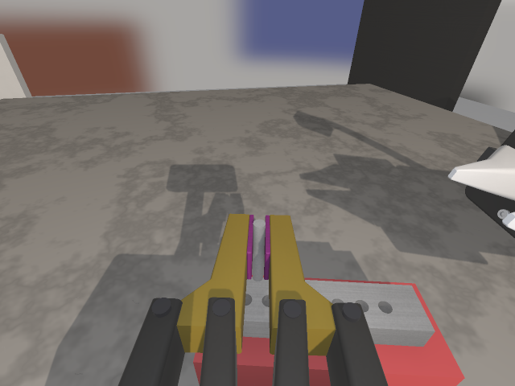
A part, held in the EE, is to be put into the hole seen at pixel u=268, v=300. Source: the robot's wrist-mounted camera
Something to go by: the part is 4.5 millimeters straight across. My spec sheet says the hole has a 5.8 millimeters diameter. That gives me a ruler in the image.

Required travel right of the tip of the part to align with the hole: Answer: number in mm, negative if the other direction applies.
5
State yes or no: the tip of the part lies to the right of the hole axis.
No
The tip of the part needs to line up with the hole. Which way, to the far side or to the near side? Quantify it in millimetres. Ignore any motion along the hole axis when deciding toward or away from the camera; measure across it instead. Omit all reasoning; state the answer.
5 mm to the near side
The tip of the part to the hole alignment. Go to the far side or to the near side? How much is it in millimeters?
5 mm to the near side
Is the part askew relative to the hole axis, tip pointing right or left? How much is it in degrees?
0.0°
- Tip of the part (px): [257, 277]
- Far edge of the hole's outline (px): [268, 294]
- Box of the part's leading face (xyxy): [252, 272, 263, 281]
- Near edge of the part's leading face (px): [257, 281]
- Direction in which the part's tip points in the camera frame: [-0.03, 0.83, 0.56]
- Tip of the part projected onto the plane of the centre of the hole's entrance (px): [257, 290]
